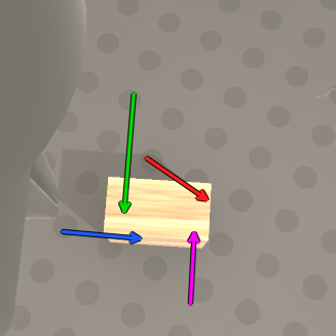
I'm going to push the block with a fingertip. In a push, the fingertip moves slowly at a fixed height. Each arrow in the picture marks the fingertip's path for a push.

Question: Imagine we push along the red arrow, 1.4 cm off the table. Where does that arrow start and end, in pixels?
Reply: From [146, 158] to [206, 199]

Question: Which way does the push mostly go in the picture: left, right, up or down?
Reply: right

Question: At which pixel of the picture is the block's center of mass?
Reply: [157, 214]

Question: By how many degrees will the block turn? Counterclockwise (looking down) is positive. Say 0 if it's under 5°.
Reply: -22
